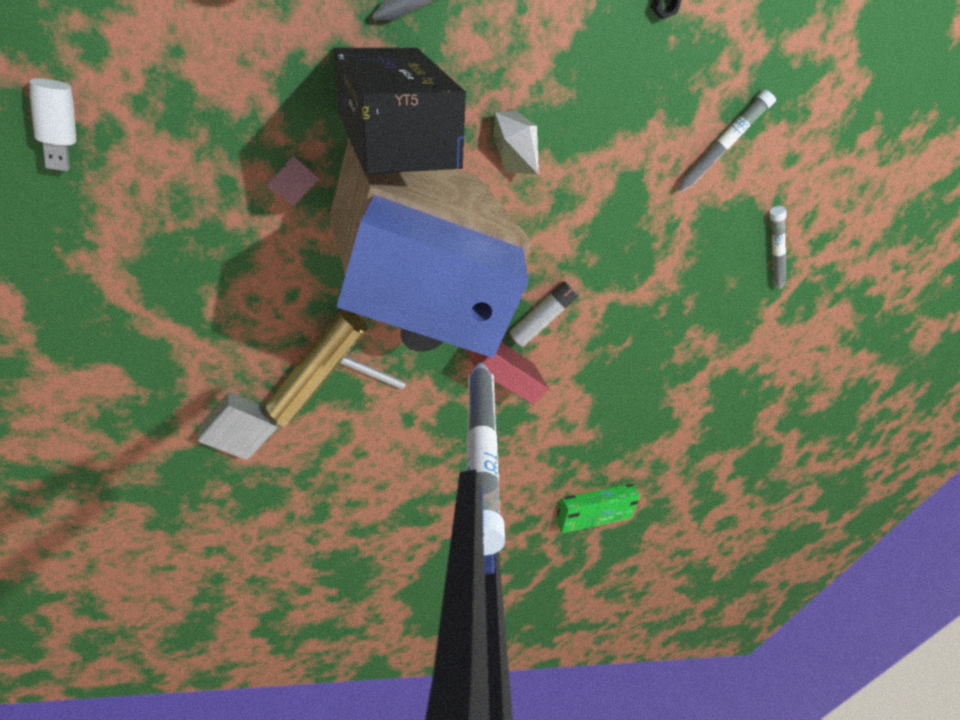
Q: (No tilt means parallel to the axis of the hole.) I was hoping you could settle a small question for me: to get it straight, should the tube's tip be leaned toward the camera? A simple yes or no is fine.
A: No
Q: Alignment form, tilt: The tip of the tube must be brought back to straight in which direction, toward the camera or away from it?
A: The tip must be brought back 3° away from the camera.
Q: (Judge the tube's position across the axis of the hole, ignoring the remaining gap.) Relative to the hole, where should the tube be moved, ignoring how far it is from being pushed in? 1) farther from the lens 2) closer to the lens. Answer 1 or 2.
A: 1
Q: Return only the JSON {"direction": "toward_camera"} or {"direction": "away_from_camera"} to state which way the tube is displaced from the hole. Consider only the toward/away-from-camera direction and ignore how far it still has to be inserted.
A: {"direction": "toward_camera"}
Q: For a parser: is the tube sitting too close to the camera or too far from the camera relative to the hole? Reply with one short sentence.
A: It is too close to the camera.
